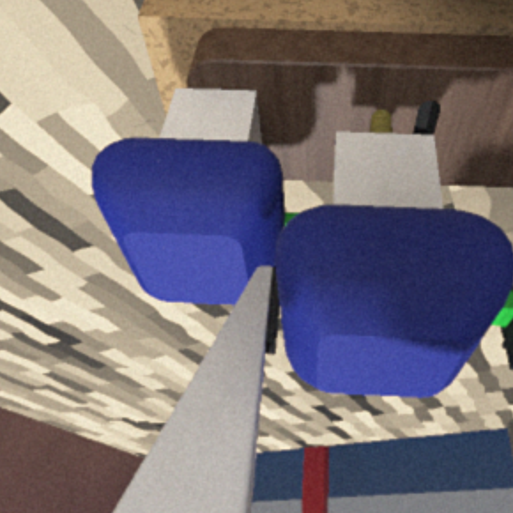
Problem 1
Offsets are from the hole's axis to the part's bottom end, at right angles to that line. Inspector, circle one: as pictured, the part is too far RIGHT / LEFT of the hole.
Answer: Left

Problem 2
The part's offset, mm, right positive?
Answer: -14.0 mm

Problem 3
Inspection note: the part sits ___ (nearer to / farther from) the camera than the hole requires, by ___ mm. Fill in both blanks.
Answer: Nearer to, 13.4 mm

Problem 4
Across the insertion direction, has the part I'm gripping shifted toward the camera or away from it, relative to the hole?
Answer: It has shifted toward the camera.

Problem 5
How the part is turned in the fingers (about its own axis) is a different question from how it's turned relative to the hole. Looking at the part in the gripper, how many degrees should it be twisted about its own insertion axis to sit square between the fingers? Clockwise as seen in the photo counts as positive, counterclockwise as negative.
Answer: 4.5°

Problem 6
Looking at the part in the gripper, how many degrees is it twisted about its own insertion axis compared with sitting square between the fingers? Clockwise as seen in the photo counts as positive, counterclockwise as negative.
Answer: -4.5°

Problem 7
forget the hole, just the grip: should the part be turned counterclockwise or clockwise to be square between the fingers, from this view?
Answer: clockwise
